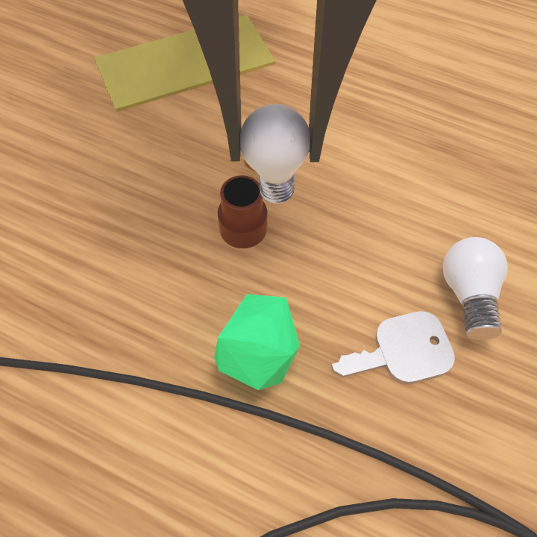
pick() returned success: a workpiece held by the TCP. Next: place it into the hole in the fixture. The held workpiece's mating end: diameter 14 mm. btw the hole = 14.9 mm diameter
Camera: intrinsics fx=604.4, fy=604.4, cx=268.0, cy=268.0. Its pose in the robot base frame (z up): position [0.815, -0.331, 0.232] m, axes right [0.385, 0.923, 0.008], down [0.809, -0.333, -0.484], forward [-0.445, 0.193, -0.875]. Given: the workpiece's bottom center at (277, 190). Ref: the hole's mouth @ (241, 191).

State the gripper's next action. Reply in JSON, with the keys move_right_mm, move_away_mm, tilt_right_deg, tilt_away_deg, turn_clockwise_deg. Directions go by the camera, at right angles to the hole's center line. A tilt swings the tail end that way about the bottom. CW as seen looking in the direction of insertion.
{"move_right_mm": -14.6, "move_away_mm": 5.5, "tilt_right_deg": 3, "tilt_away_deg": 0, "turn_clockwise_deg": 0}
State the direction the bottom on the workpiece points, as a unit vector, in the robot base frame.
[0.02, 0.04, -1.00]
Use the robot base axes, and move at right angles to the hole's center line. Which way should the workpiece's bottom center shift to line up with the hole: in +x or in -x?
-x
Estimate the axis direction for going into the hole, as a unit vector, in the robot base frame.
[0.00, 0.00, -1.00]
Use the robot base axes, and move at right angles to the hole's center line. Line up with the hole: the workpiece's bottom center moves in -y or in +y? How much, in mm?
12 mm -y
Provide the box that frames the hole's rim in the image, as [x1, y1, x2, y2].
[223, 177, 259, 206]
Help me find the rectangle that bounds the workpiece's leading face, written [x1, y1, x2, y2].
[260, 177, 294, 204]
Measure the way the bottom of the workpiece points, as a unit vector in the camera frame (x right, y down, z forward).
[0.04, 0.48, 0.87]
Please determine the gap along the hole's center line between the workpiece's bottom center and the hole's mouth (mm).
8
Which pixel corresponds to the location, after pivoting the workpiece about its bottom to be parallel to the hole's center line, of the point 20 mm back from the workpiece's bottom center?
(278, 158)
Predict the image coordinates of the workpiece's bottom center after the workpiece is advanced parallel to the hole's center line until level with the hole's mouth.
(276, 202)
